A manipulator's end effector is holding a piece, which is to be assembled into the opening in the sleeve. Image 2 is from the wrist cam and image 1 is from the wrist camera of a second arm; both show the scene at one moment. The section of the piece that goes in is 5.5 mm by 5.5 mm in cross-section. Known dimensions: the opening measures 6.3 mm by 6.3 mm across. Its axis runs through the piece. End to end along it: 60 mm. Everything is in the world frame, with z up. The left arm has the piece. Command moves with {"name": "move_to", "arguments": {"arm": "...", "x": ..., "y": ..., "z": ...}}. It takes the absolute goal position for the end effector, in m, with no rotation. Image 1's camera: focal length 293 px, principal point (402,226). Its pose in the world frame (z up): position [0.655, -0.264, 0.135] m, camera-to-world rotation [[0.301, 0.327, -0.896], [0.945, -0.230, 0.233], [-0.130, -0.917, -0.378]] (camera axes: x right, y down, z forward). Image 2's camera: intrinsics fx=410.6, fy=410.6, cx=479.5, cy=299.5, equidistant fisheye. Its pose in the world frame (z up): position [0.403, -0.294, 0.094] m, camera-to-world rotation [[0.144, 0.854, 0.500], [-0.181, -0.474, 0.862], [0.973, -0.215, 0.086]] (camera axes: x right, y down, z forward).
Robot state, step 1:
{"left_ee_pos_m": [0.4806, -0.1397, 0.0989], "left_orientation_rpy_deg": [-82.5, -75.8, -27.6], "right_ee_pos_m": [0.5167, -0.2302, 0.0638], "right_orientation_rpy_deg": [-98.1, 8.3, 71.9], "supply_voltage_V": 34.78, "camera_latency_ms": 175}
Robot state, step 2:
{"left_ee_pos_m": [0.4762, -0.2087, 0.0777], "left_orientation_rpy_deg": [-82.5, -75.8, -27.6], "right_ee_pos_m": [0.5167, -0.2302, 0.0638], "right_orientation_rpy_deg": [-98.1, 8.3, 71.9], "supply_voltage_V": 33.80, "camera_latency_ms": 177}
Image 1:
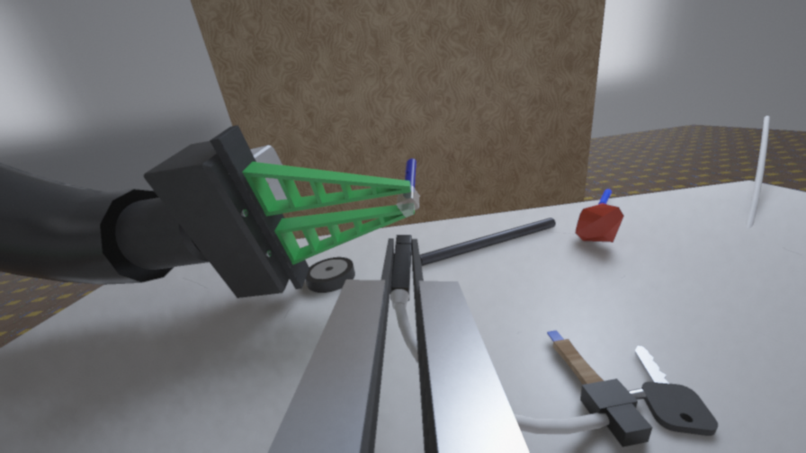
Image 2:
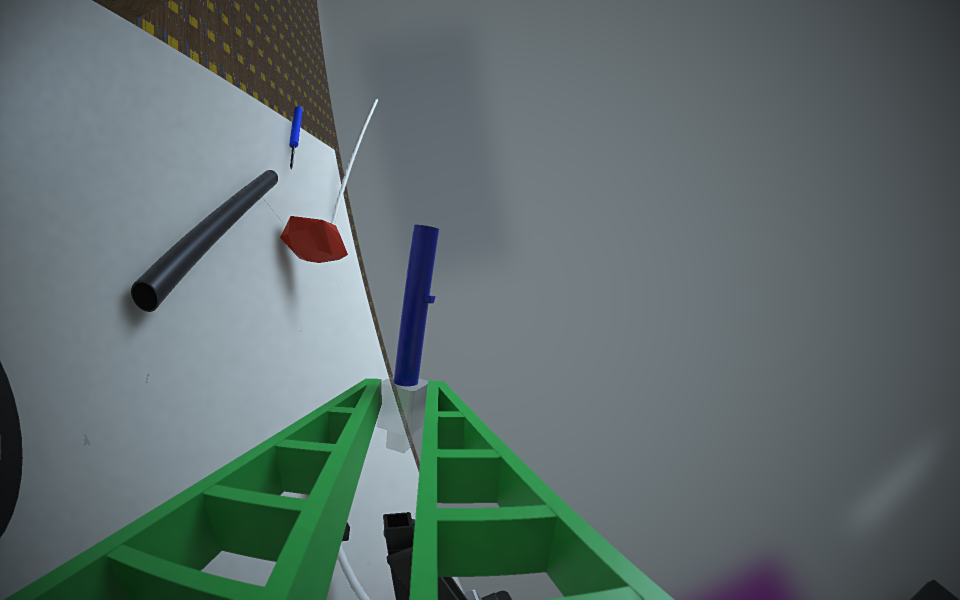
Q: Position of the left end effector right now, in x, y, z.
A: [0.4762, -0.2087, 0.0777]

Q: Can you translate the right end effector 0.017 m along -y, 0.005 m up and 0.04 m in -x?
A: {"name": "move_to", "arguments": {"arm": "right", "x": 0.4767, "y": -0.2472, "z": 0.0688}}

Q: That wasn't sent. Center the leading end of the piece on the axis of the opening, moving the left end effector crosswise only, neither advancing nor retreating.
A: {"name": "move_to", "arguments": {"arm": "left", "x": 0.4753, "y": -0.2096, "z": 0.0754}}
